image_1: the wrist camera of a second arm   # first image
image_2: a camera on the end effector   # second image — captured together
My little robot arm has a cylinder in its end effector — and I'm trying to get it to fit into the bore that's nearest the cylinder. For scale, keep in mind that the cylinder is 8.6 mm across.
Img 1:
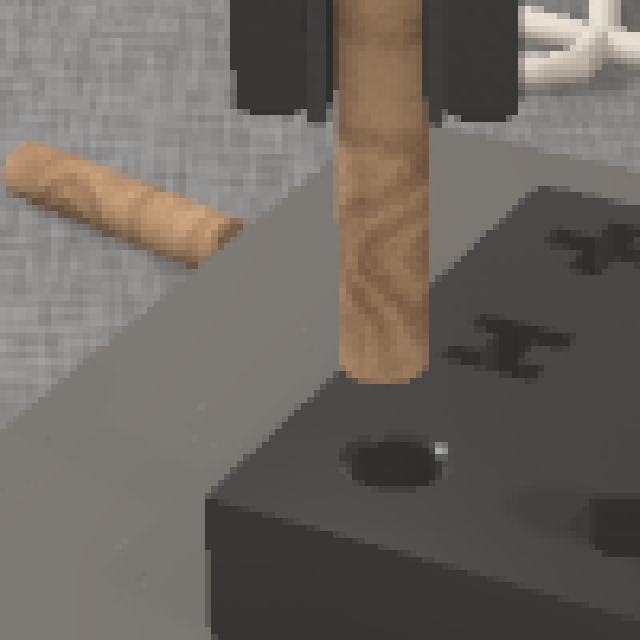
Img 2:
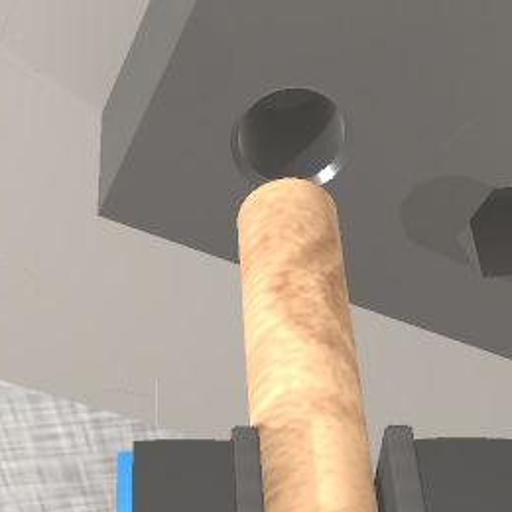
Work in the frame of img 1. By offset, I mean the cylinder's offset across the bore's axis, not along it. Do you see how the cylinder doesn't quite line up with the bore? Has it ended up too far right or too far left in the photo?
It's ended up too far left.
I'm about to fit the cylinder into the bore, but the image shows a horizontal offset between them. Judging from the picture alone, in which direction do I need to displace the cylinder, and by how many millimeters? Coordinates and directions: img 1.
Right, 1.2 mm.
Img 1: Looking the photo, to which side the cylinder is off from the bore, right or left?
Left
